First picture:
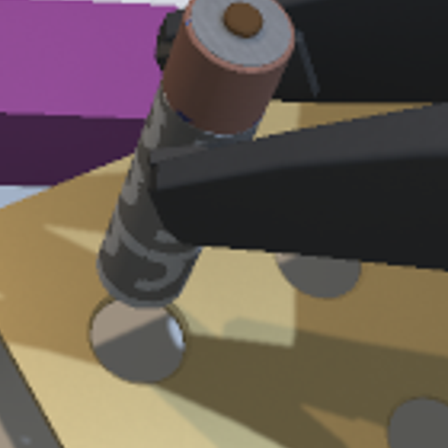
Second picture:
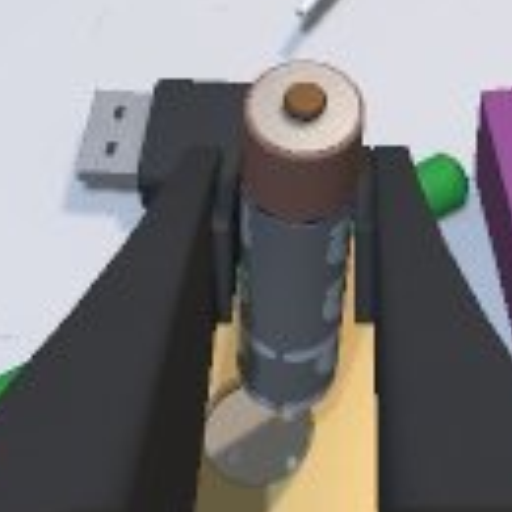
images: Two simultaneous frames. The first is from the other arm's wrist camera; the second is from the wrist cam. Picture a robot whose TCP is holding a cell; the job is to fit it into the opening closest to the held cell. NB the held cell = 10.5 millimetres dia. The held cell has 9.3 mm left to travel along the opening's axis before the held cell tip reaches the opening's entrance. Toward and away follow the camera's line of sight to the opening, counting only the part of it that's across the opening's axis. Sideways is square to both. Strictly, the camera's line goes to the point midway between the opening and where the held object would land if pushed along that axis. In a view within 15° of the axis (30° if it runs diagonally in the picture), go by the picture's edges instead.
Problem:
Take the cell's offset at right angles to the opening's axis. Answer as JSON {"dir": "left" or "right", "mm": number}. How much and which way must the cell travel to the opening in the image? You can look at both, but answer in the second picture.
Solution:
{"dir": "left", "mm": 4}
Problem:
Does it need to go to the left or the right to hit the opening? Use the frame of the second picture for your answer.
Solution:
left
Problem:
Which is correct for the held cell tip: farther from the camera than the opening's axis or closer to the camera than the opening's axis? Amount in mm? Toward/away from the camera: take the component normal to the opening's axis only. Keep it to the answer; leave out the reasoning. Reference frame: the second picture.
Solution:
farther, 2 mm
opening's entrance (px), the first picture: [139, 336]
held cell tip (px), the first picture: [141, 270]
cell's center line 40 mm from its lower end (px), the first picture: [230, 51]
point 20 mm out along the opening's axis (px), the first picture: [179, 257]
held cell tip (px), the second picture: [287, 365]
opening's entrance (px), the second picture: [256, 428]
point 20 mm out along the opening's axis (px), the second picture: [247, 331]
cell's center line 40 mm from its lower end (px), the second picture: [302, 134]
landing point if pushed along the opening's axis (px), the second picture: [289, 409]
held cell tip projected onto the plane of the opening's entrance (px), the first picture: [124, 306]
